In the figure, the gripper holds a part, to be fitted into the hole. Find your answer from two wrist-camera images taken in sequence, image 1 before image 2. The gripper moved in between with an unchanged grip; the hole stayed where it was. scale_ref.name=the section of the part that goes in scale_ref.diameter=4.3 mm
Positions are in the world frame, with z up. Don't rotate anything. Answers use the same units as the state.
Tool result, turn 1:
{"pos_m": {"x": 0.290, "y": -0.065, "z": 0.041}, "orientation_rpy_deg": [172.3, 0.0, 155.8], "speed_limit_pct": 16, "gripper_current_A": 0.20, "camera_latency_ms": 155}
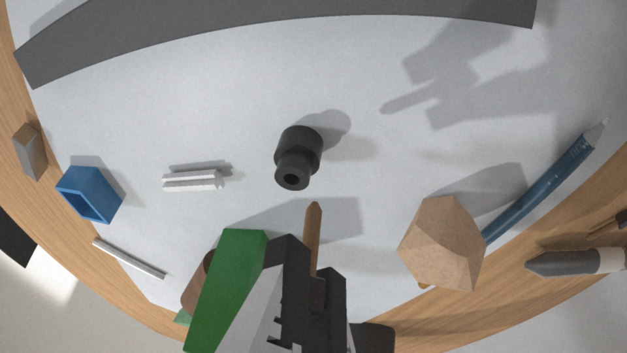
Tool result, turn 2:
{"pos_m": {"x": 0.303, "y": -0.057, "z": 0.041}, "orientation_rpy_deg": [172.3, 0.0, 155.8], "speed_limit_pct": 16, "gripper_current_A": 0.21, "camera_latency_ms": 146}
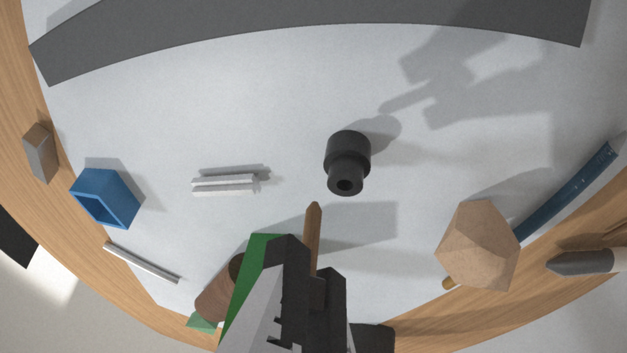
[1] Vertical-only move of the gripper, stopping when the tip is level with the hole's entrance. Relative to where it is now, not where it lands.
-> {"x": 0.000, "y": 0.000, "z": -0.008}
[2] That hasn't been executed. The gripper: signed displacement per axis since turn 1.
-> {"x": 0.013, "y": 0.008, "z": 0.000}
